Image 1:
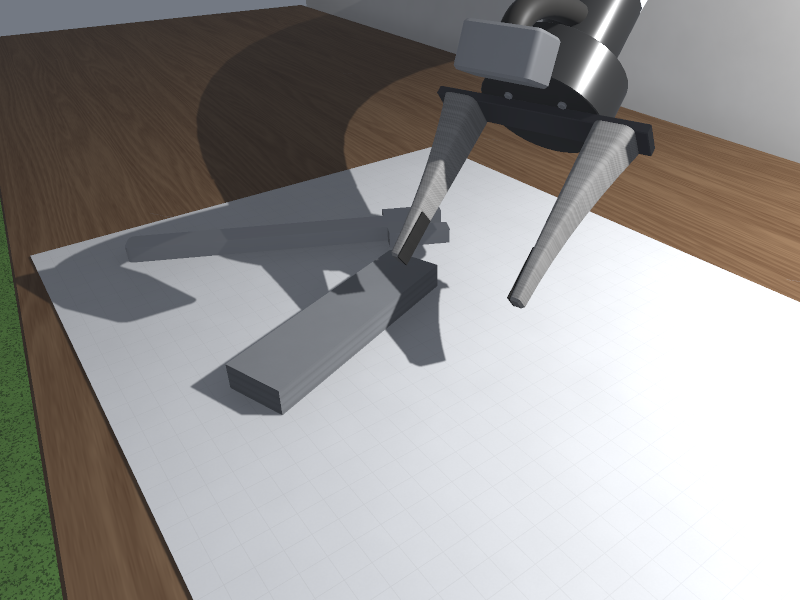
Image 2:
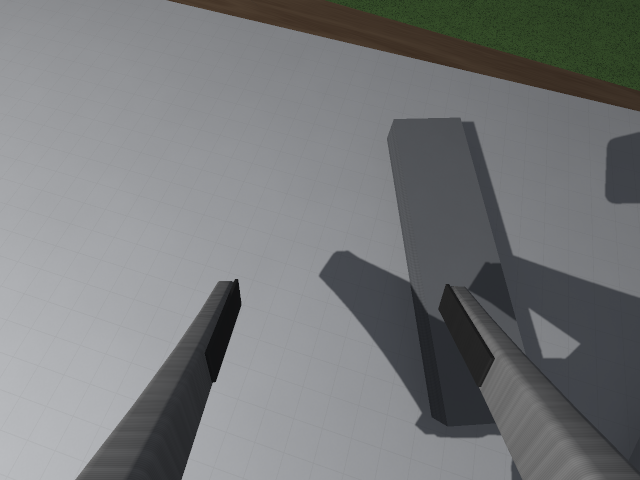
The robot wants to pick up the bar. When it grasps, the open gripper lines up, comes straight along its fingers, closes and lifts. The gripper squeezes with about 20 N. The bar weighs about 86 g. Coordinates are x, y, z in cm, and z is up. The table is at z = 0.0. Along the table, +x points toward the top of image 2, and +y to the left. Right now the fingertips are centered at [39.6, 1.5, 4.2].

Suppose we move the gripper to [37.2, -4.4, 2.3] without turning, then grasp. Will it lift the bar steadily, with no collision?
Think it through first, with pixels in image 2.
Open fingertips: [395, 361] and [575, 364]
Their height above the table: 2.3 cm
Way in: clear.
Between the pads: nothing. They close 0.3 cm to the side of it.
Answer: No.

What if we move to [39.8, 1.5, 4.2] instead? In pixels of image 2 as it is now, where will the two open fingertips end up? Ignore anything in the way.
[240, 285] and [440, 289]

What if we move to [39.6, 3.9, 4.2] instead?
[172, 291] and [375, 296]

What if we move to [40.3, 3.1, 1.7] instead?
[219, 286] and [380, 290]
